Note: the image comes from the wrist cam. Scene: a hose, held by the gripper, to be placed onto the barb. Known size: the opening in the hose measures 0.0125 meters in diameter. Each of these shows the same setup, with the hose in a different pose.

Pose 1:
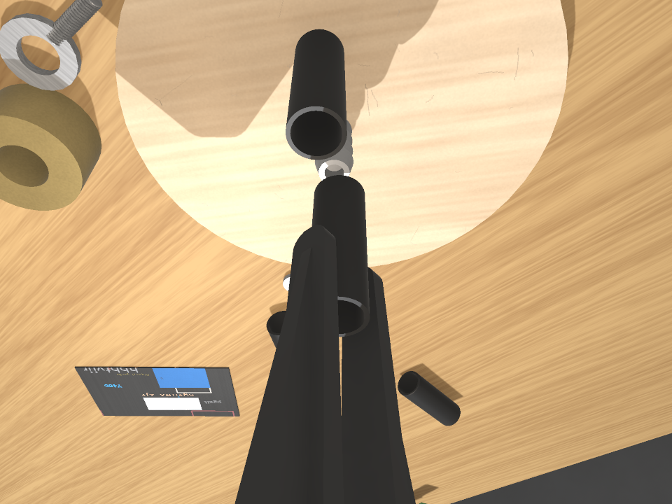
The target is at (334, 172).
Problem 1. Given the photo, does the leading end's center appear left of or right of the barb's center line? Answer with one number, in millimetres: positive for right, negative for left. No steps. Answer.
1.5
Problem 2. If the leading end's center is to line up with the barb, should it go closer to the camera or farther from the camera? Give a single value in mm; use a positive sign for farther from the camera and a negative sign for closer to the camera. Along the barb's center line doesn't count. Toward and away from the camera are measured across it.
-0.1
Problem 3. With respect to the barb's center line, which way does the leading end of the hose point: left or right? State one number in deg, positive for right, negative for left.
1
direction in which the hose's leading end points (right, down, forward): [0.01, -0.70, 0.71]
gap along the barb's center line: 10.8 mm

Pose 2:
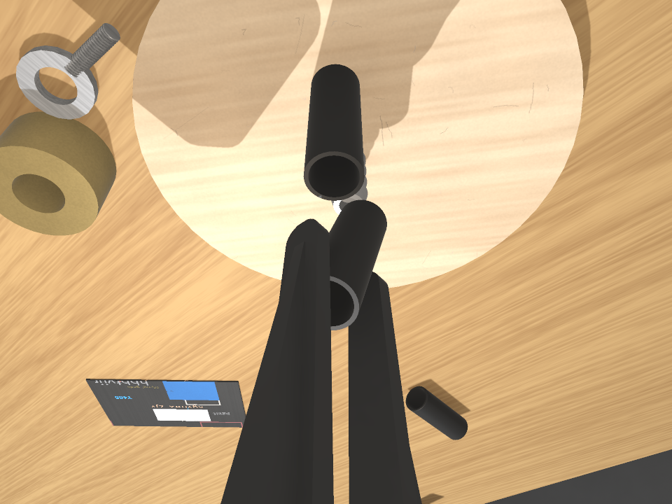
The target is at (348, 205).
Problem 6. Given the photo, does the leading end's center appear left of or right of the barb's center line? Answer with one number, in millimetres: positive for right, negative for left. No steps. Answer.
4.1
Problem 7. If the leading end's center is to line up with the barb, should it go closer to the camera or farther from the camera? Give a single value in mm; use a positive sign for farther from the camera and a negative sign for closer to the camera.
-1.6
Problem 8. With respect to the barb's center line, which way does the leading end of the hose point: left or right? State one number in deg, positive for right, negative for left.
12
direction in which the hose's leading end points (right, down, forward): [0.22, -0.46, 0.86]
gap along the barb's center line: 6.2 mm

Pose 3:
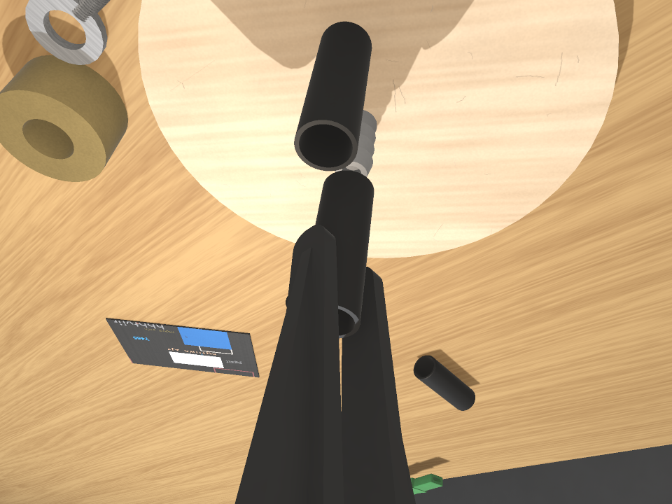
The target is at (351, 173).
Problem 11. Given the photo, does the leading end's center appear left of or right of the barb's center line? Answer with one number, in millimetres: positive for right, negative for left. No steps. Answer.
-0.1
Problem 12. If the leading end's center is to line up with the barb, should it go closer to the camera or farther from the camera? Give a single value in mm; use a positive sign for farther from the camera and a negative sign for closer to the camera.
-0.1
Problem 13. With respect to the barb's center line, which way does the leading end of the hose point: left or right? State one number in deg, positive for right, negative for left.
0
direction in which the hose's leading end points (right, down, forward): [0.12, -0.76, 0.64]
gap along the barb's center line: 6.6 mm

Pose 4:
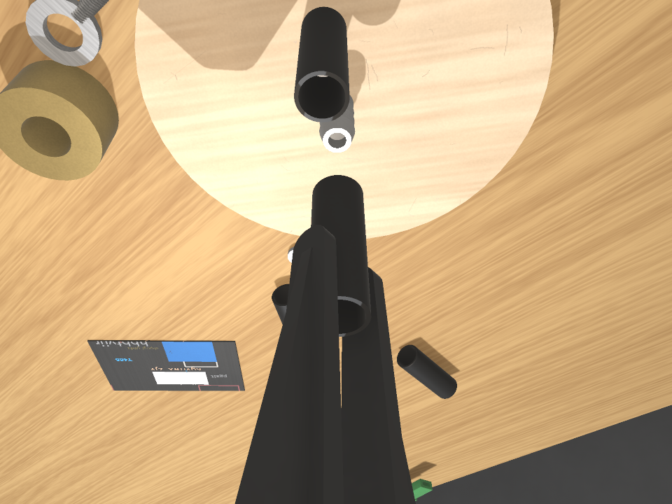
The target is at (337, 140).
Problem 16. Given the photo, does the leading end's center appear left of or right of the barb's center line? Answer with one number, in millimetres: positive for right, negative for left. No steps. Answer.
0.0
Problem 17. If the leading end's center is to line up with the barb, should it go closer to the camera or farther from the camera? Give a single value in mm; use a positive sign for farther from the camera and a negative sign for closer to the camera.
0.0
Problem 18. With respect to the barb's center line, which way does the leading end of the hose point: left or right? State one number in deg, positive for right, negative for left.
0
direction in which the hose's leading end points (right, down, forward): [0.00, -0.70, 0.71]
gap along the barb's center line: 28.9 mm

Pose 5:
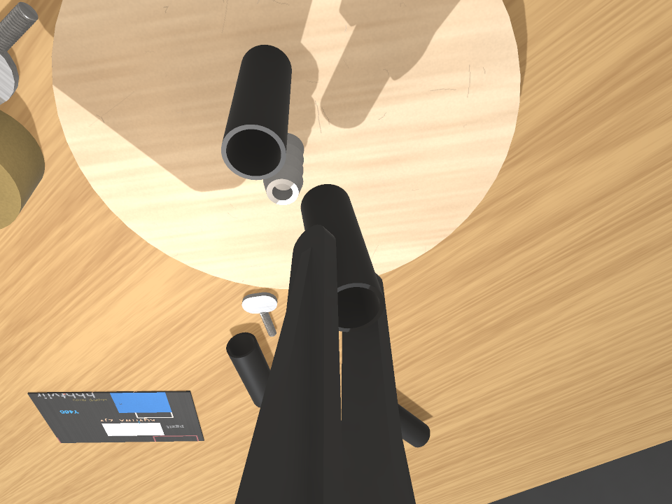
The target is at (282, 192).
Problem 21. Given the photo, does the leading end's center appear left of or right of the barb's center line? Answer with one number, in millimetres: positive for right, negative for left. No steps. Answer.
12.7
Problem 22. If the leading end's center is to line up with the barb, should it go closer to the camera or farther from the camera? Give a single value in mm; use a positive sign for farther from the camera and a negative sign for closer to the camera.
-2.3
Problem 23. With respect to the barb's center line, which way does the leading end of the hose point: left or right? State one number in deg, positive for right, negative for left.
-7
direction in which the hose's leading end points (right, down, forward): [-0.15, -0.59, 0.80]
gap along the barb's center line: 2.9 mm

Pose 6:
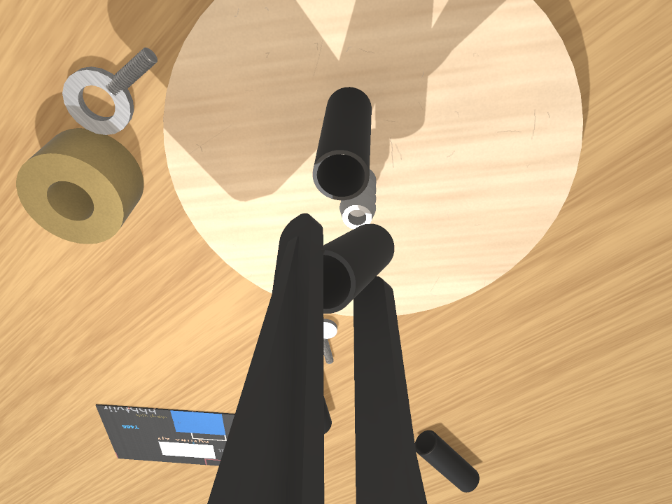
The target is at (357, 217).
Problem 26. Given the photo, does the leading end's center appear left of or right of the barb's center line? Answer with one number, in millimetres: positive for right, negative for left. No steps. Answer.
4.7
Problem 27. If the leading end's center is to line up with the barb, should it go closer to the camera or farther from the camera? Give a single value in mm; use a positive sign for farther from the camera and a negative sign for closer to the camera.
-2.3
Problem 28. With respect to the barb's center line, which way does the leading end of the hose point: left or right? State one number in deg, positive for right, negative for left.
14
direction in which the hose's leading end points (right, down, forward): [0.30, -0.18, 0.94]
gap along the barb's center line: 12.6 mm

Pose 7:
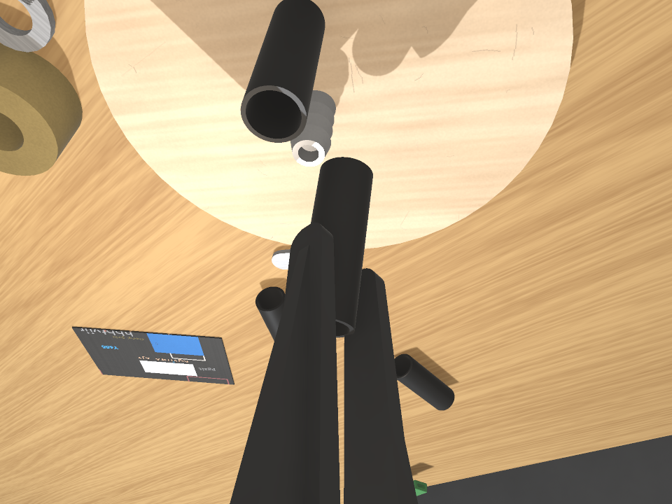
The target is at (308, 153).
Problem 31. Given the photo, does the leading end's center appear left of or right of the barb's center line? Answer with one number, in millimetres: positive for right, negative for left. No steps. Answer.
11.3
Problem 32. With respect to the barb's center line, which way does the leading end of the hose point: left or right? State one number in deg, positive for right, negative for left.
1
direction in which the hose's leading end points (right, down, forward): [0.13, -0.89, 0.45]
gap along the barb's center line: 7.4 mm

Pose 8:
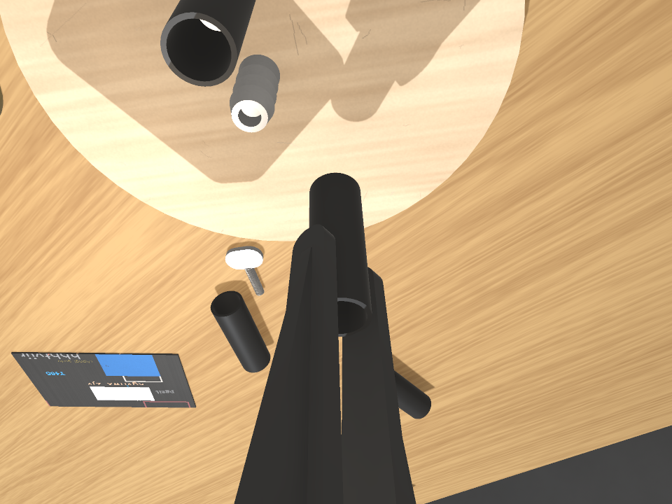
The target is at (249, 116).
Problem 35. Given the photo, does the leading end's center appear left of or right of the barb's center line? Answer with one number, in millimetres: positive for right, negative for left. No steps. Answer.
25.1
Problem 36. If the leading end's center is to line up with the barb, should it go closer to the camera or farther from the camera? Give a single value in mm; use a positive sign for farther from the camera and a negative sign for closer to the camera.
-20.1
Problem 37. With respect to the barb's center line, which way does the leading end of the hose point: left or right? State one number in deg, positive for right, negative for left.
-2
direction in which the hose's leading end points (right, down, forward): [-0.03, -0.72, 0.69]
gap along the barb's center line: 1.7 mm
